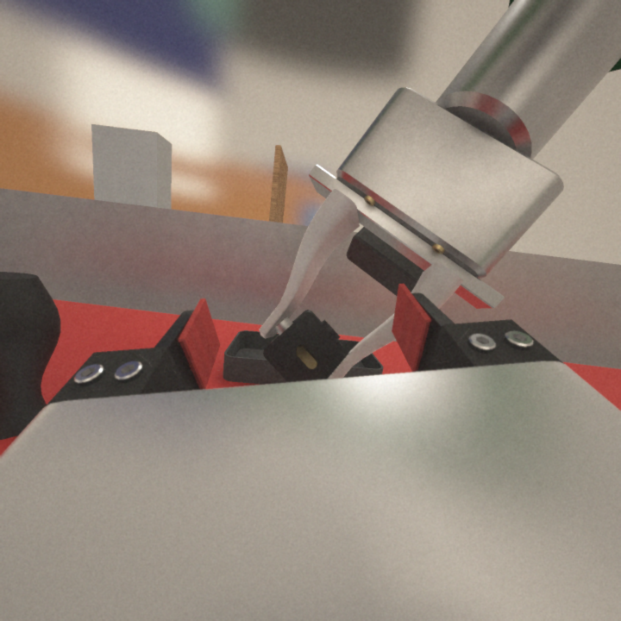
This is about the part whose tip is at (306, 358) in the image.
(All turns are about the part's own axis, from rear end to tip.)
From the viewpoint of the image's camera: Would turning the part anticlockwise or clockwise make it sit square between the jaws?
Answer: anticlockwise
